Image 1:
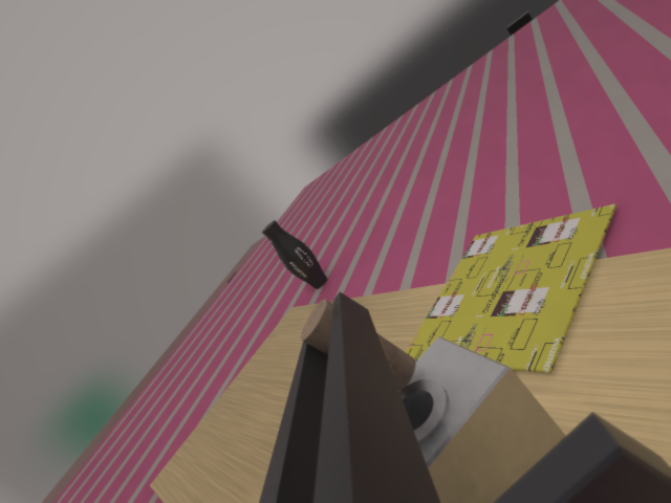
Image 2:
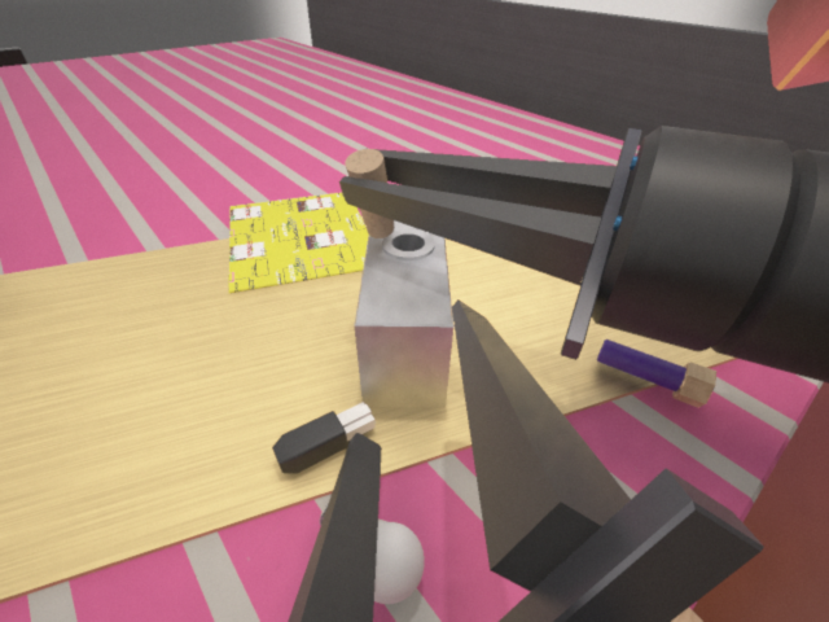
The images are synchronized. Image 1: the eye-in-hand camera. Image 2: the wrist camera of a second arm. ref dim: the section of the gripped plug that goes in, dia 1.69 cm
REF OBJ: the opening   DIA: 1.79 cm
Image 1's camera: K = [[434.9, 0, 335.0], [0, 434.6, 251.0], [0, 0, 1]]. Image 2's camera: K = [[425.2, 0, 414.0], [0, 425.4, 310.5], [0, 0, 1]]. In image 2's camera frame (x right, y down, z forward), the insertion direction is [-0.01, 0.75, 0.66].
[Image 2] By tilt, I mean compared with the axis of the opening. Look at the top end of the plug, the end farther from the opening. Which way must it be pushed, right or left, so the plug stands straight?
Right

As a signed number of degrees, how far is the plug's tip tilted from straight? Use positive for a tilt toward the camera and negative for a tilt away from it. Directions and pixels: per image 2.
-14°

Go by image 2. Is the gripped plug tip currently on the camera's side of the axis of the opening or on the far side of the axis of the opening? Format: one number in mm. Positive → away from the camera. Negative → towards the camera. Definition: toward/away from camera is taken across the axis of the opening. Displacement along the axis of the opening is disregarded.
+9.4

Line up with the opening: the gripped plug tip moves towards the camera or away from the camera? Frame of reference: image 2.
Towards
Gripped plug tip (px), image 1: (403, 373)
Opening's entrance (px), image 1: (412, 410)
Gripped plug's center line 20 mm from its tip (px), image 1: (362, 349)
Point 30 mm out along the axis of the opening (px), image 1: (361, 357)
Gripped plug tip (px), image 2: (381, 228)
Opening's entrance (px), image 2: (408, 242)
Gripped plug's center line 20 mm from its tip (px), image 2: (373, 199)
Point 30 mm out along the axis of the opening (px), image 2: (408, 189)
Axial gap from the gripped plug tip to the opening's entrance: 3.1 mm
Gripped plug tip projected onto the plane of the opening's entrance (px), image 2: (381, 233)
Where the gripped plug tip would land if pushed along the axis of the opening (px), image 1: (408, 378)

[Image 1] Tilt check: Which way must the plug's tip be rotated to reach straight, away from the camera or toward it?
The tip must be rotated 6° away from the camera.

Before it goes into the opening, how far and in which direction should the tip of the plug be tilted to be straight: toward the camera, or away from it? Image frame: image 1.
6° away from the camera

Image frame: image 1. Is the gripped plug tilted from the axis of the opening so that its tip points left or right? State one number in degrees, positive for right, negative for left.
+15

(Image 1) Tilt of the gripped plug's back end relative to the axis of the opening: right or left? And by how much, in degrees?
15 degrees left
